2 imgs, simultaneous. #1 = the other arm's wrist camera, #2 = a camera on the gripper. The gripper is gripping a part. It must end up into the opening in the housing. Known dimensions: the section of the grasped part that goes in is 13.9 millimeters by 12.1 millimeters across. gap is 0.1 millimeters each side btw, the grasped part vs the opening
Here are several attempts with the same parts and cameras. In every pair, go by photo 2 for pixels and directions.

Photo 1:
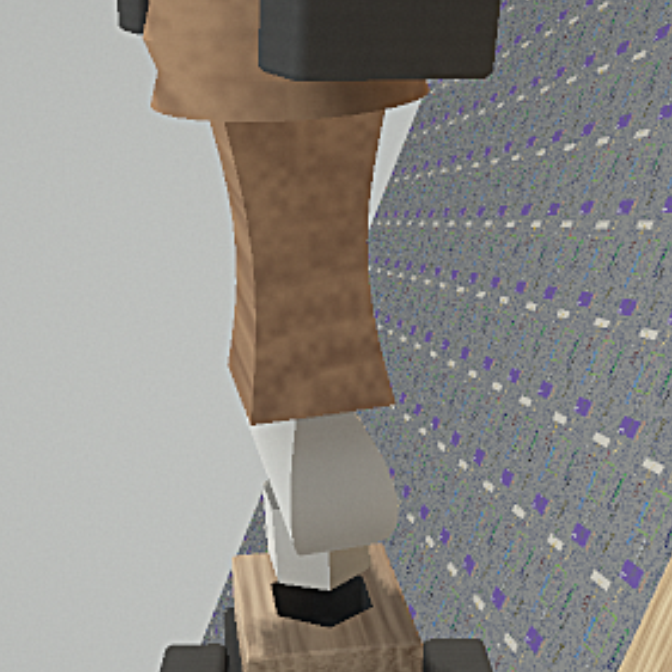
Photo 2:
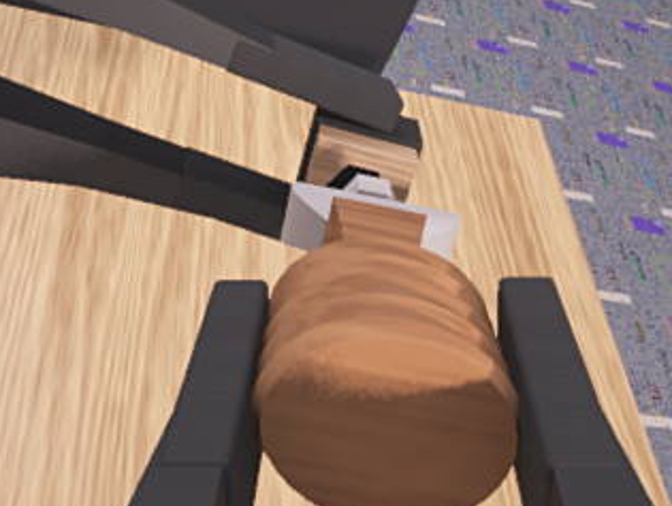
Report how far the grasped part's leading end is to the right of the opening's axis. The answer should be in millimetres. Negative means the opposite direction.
2.5
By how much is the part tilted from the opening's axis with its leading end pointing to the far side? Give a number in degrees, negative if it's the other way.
2.8
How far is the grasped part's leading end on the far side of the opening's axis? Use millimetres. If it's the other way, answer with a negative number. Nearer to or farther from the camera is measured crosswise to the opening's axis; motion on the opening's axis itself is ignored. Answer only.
0.9
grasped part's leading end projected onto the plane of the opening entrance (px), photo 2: (367, 196)

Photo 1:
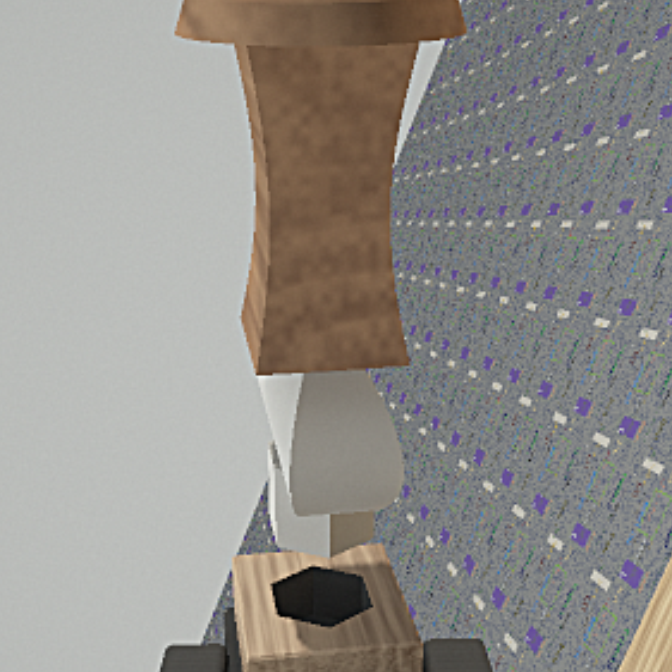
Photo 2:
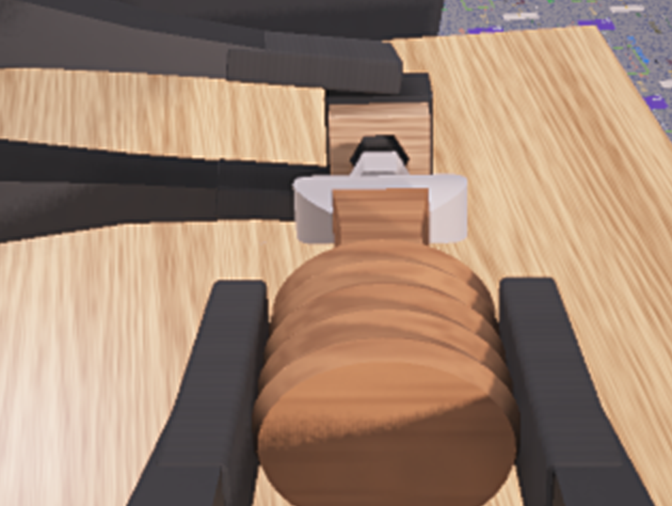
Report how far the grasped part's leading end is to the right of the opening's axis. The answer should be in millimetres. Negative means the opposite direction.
0.0
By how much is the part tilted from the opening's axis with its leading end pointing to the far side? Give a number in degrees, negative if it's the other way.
0.0
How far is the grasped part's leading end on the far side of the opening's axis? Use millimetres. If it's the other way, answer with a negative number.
0.0
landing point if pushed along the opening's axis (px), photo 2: (379, 159)

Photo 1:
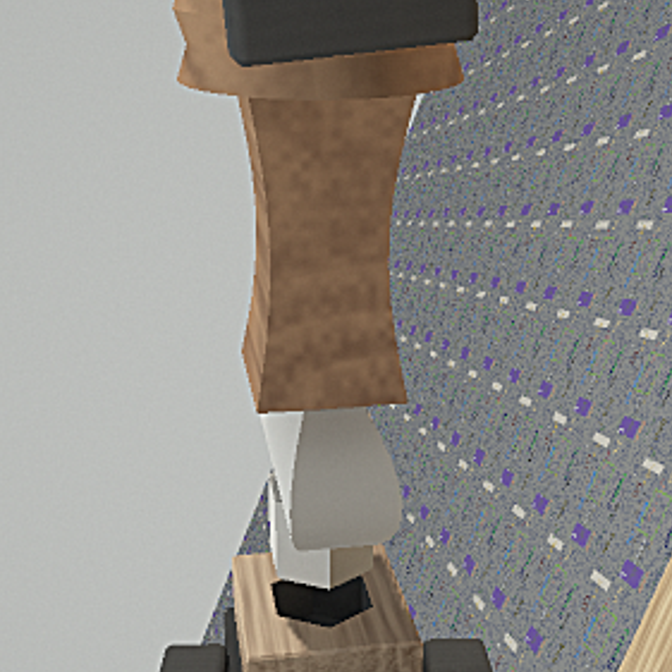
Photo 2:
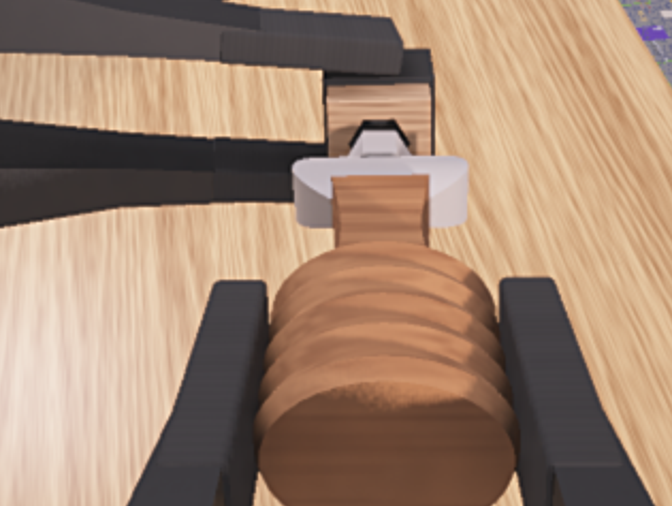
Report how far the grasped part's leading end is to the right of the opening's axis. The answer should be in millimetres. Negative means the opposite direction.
0.0
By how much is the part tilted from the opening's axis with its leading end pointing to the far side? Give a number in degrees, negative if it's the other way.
0.0
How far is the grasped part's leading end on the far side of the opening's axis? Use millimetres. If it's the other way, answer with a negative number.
0.0
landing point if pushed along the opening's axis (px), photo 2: (379, 143)

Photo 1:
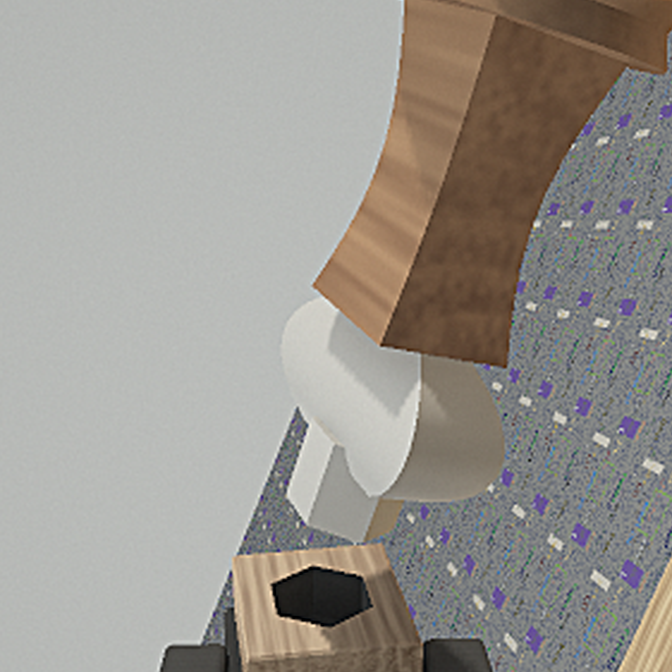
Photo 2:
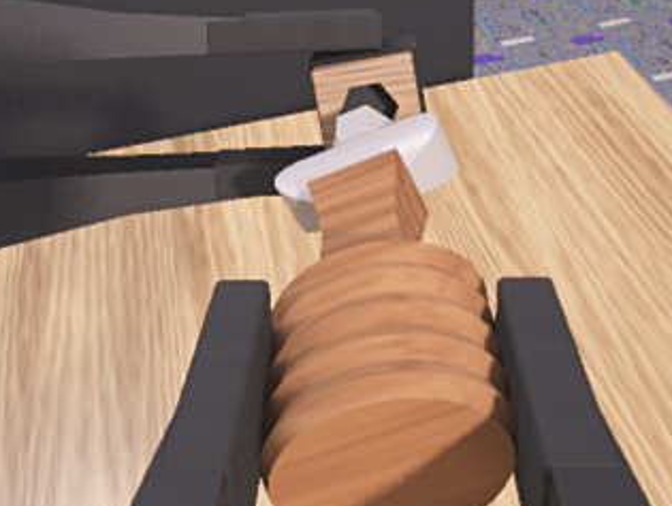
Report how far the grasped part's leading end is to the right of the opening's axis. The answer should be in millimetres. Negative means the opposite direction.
-1.0
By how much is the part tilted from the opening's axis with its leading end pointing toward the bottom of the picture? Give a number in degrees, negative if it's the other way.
-17.7
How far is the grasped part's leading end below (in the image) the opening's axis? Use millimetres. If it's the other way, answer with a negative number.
2.2
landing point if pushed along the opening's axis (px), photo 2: (364, 119)

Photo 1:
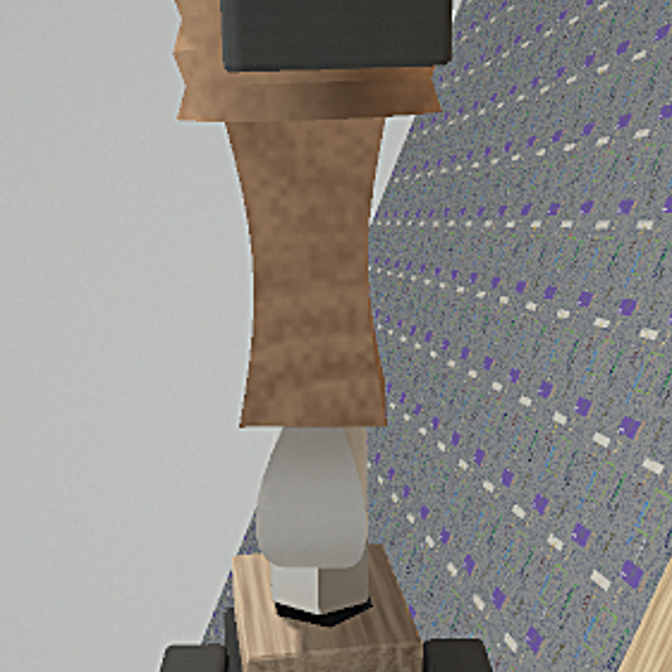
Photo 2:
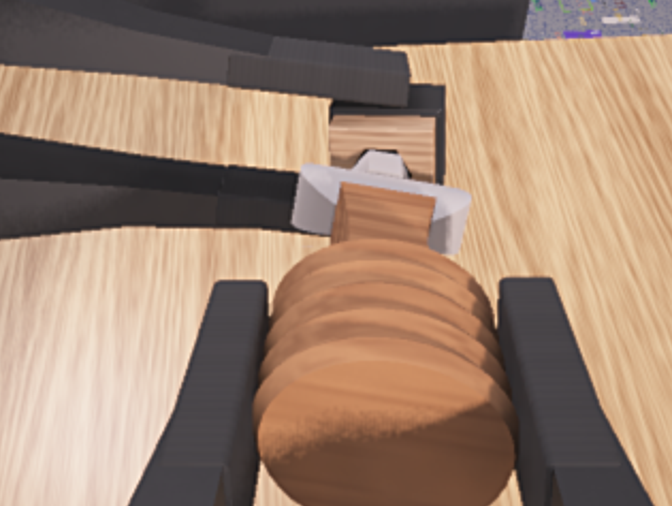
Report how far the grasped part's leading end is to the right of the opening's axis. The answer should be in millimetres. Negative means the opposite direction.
-0.1
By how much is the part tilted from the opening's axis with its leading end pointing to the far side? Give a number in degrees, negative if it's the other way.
1.8
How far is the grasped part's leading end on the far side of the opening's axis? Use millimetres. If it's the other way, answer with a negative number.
0.1
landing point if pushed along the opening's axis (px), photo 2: (380, 174)

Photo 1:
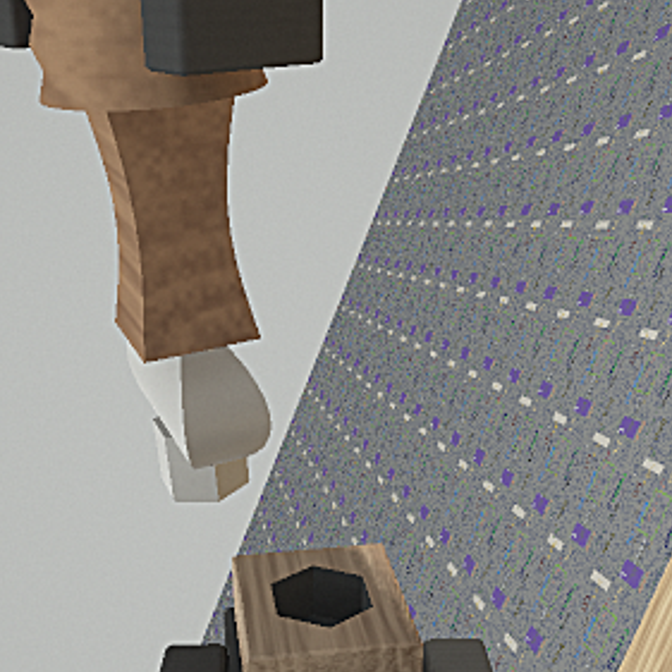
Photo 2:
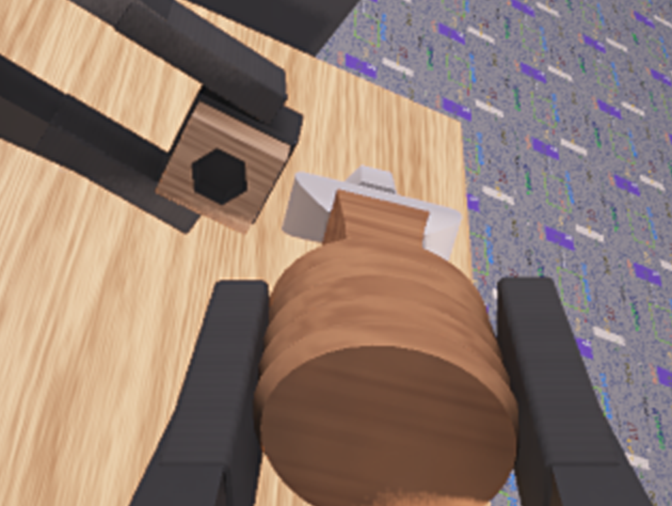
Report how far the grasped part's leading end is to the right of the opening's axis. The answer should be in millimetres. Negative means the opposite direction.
33.6
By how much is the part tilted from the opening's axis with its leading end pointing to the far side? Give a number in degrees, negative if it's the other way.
3.8
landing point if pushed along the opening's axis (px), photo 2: (369, 190)
